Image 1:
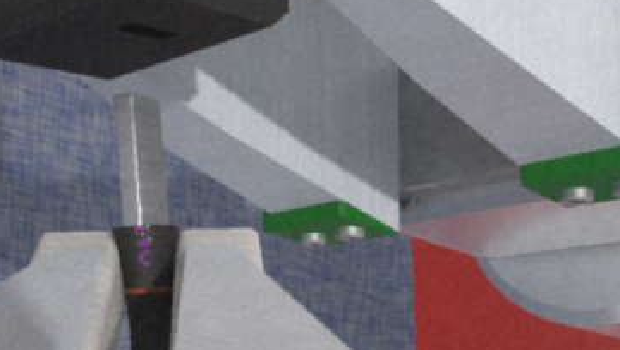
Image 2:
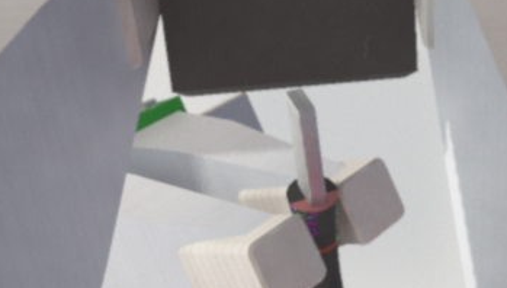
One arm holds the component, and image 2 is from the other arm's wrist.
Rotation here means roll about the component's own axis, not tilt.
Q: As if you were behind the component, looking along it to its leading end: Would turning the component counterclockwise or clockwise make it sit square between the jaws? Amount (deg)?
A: 24° clockwise
